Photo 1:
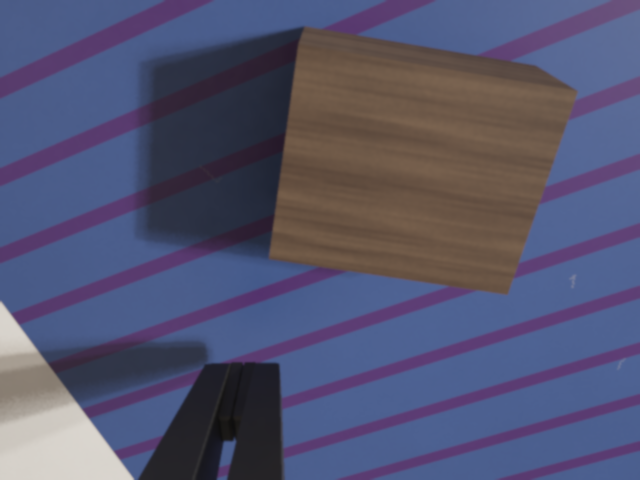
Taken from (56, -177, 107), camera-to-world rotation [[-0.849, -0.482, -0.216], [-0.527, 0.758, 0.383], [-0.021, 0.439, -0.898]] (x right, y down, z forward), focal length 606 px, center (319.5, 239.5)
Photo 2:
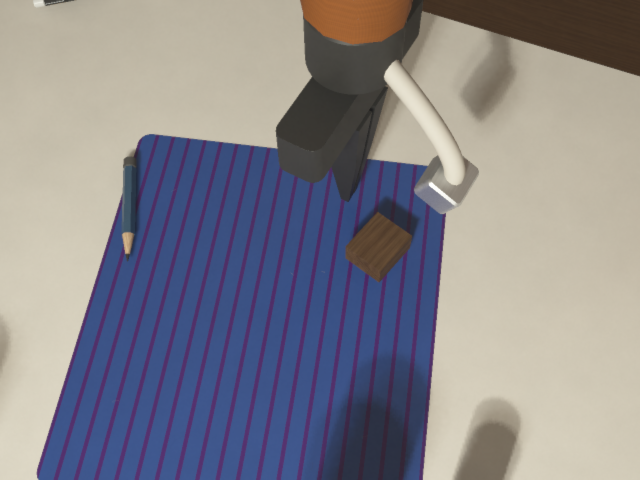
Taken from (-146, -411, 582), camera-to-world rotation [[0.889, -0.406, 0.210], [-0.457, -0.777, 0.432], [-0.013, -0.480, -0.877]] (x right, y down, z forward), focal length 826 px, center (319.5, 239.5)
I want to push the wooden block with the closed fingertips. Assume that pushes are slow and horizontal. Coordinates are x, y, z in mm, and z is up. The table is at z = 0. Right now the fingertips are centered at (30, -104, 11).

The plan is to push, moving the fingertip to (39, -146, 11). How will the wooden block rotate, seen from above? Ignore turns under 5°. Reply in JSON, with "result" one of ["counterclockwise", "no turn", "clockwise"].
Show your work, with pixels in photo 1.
The push goes from (245, 372) to (315, 180).
In photo 1, it goes mostly up.
The center of mass is at (405, 159).
The push's line passes left of the center of mass.
Pushing up, left of the center of mass, turns it clockwise.
Answer: {"result": "clockwise"}

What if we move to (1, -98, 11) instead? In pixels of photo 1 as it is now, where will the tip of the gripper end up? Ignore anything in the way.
(350, 450)

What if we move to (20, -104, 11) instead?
(290, 394)
